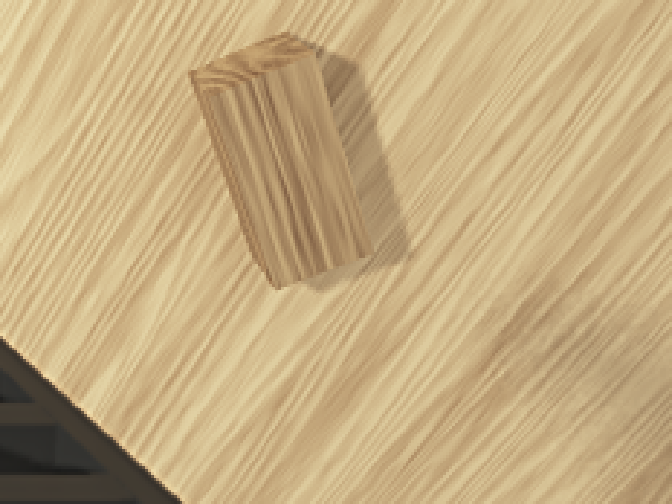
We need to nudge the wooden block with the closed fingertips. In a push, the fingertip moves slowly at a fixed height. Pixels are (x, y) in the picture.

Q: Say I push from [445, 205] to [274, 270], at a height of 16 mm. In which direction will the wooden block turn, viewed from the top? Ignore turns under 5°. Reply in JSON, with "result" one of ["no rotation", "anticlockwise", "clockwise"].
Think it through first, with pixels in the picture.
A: In the picture, it goes mostly left.
The center of mass is at [280, 162]. Projected to the push's height, it's at [287, 170].
The push's line passes below the center of mass.
Pushing left, below the center of mass, turns it clockwise.
Answer: {"result": "clockwise"}
